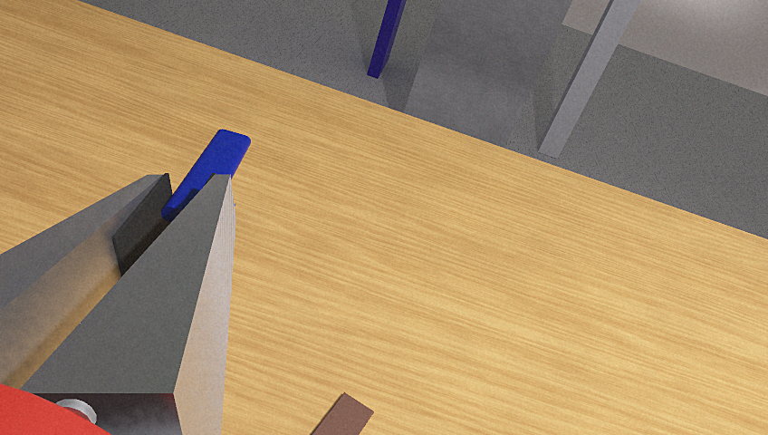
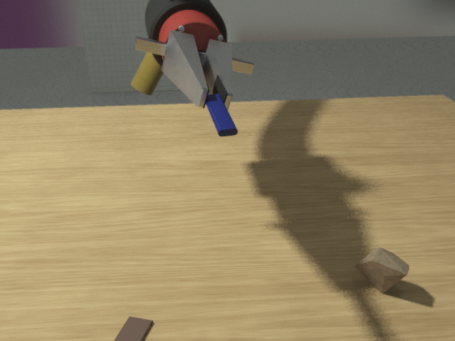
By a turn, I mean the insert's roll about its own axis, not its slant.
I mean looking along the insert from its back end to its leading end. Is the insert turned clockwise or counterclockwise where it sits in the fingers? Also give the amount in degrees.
clockwise, 17 degrees
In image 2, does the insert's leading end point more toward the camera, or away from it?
toward
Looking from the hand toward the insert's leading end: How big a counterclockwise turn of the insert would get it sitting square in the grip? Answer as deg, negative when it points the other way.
17
